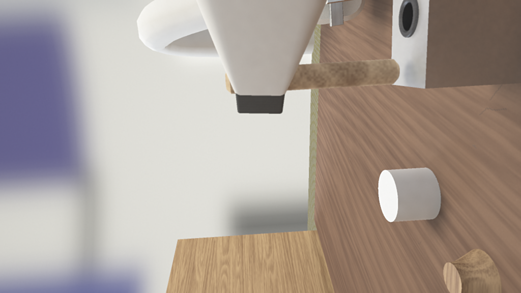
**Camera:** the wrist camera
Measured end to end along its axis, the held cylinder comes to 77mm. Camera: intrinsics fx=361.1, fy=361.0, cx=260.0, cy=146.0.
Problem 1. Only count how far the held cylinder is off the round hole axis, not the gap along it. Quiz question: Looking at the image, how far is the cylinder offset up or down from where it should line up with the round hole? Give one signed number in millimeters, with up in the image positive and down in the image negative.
-23.1 mm
